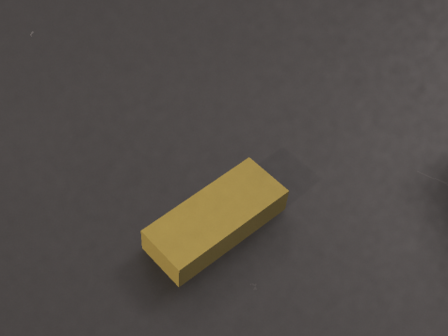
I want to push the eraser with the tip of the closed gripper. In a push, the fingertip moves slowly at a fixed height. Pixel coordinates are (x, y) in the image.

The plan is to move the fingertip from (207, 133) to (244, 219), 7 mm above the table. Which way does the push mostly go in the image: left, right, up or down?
down

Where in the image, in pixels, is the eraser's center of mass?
(215, 219)

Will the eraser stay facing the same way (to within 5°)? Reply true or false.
false
